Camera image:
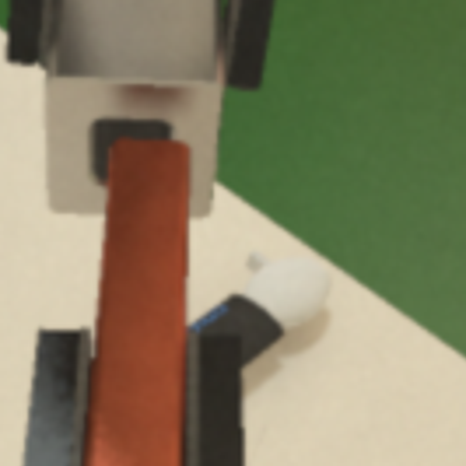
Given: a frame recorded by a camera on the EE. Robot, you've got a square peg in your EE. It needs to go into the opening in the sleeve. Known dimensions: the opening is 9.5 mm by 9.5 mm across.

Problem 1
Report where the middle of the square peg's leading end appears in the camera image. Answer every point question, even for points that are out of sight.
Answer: (149, 172)
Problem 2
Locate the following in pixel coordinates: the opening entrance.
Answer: (131, 154)
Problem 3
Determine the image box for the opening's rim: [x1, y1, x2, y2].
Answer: [91, 120, 173, 185]
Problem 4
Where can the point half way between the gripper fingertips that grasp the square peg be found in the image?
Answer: (137, 361)
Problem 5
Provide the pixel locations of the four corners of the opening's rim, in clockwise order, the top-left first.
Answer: (92, 120), (173, 123), (168, 185), (91, 183)
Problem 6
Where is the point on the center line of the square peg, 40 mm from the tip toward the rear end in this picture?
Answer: (134, 440)
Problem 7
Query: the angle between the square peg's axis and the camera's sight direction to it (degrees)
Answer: 37°
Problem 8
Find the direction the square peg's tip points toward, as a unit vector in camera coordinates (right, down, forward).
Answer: [0.07, -0.77, 0.63]
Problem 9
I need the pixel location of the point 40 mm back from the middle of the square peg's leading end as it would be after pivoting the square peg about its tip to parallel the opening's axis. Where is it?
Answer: (141, 458)
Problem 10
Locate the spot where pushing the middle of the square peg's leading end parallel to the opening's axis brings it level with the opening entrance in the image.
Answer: (151, 125)
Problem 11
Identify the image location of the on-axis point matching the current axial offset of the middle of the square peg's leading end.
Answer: (129, 200)
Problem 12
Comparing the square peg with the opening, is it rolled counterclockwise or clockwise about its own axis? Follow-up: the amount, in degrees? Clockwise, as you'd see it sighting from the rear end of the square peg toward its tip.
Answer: Counterclockwise, 1°
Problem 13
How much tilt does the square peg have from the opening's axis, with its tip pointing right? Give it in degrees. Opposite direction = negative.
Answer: 1
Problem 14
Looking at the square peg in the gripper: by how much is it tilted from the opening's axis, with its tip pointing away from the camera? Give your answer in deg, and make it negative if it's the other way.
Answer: 4
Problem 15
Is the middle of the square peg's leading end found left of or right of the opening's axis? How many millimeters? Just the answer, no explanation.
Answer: Right, 2.2 mm
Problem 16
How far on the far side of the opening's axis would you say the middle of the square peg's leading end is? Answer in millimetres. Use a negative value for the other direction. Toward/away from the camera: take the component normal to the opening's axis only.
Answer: -4.3
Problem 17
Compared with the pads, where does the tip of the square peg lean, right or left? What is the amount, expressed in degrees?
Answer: Right, 1°
